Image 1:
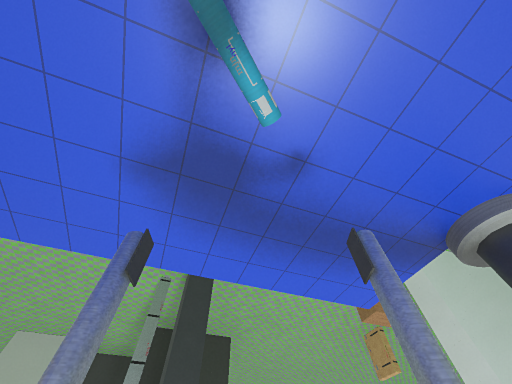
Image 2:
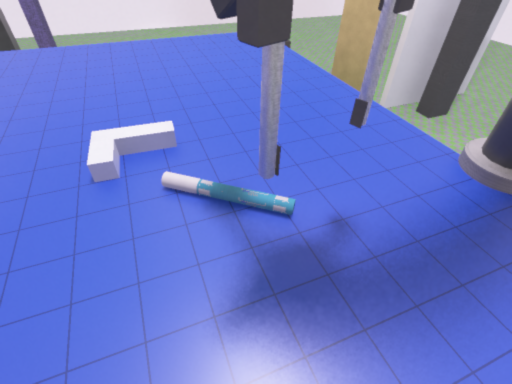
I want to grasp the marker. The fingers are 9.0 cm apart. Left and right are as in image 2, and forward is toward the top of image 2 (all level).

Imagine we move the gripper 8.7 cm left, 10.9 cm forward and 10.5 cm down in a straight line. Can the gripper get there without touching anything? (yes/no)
no
